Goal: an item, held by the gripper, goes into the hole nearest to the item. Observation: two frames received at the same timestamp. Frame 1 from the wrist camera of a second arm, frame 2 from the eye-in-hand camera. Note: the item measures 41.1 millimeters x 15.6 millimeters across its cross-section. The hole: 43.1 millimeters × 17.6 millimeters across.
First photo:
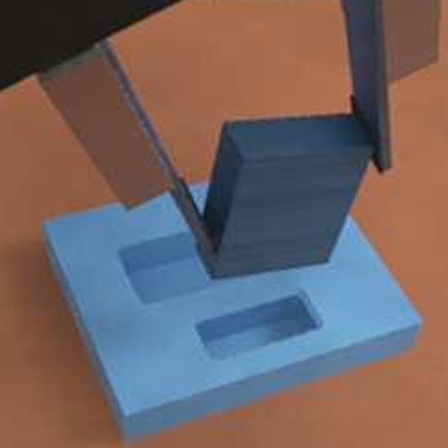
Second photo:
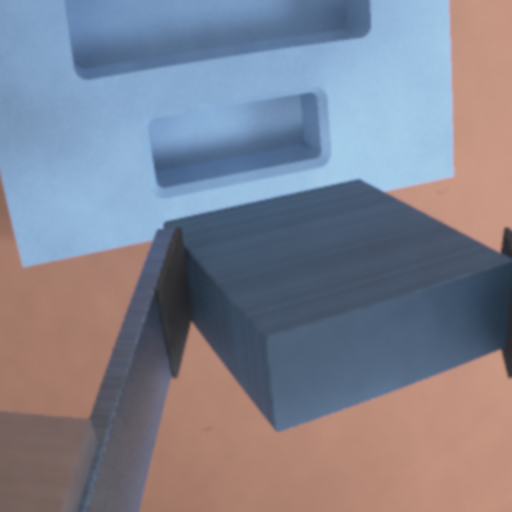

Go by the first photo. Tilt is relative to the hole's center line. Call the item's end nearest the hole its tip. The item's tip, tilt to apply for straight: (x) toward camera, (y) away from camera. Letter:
y
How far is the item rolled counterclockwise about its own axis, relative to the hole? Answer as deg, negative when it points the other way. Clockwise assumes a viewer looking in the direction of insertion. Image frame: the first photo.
-2
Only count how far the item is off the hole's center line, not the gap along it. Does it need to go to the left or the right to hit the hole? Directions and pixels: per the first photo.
right
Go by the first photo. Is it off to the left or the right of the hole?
left
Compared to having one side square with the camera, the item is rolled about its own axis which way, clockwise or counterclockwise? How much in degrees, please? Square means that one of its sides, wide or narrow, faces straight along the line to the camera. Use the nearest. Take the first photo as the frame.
Counterclockwise, 35°
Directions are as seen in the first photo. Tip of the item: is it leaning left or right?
Left.
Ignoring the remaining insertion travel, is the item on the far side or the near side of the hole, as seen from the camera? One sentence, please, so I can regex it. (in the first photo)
It is on the near side.
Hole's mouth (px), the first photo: (257, 322)
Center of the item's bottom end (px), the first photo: (262, 254)
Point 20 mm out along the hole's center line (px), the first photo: (263, 287)
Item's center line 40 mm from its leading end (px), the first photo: (295, 152)
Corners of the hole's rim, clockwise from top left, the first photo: (193, 320), (299, 290), (320, 324), (212, 357)
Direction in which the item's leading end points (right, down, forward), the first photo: [-0.20, 0.60, 0.77]
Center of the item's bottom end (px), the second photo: (269, 236)
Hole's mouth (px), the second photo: (239, 141)
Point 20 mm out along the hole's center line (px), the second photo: (261, 164)
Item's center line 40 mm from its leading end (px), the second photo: (380, 325)
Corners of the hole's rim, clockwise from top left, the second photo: (147, 122), (319, 92), (324, 159), (158, 192)
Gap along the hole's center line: 44.6 mm
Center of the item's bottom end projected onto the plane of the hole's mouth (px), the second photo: (218, 168)
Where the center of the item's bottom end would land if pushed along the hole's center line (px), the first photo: (248, 339)
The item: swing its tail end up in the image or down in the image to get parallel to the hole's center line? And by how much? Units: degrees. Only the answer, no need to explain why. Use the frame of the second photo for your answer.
Down, 1°
